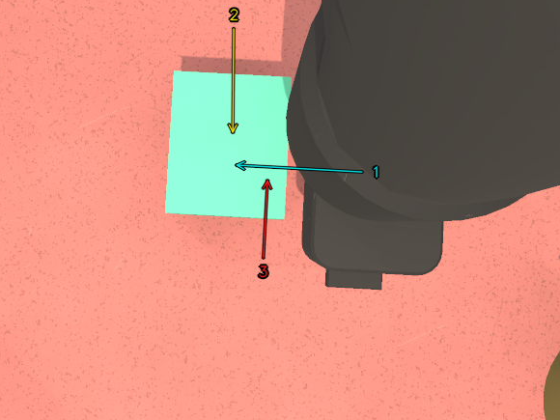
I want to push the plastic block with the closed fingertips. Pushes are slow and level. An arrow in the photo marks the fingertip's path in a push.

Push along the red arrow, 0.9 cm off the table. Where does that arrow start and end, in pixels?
From [263, 257] to [267, 180]

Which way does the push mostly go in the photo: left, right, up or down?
up

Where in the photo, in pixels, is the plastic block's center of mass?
[230, 149]

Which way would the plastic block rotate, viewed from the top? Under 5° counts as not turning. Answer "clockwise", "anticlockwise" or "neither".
anticlockwise
